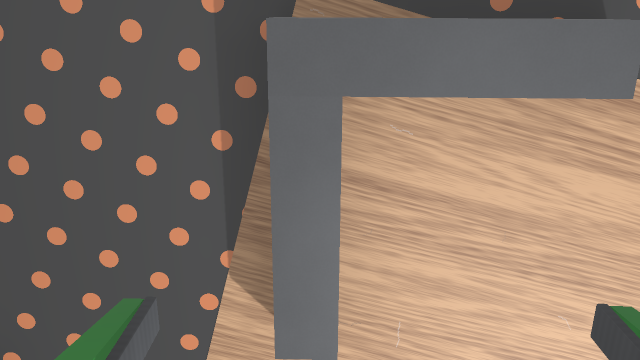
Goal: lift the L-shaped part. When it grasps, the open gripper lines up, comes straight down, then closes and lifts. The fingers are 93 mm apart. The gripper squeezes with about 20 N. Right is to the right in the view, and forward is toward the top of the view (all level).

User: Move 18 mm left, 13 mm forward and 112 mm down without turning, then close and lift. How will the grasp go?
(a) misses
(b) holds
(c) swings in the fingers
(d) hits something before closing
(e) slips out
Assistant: b

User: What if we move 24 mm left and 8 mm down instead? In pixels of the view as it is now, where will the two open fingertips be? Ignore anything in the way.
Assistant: (68, 291) and (469, 297)

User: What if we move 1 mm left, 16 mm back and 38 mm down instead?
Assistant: (200, 288) and (515, 293)

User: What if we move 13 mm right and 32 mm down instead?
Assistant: (241, 248) and (582, 252)

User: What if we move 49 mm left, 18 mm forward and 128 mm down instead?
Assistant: (136, 115) and (346, 117)
